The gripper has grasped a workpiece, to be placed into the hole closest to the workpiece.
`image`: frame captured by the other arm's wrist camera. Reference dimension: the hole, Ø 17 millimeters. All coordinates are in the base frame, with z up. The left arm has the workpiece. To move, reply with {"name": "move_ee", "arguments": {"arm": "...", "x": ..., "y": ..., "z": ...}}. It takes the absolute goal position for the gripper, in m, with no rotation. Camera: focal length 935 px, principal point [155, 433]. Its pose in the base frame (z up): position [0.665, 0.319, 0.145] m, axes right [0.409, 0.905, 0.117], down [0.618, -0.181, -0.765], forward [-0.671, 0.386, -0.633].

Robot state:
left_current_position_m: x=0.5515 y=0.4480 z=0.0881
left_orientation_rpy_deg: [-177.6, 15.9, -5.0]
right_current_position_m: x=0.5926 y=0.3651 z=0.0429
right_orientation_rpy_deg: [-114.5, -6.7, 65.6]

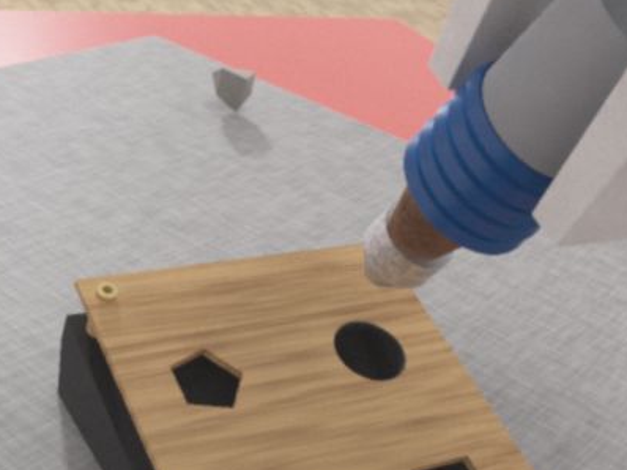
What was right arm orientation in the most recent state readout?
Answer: [-114.5, -6.7, 65.6]
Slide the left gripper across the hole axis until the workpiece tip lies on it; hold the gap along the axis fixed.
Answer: {"name": "move_ee", "arguments": {"arm": "left", "x": 0.5569, "y": 0.4531, "z": 0.0866}}
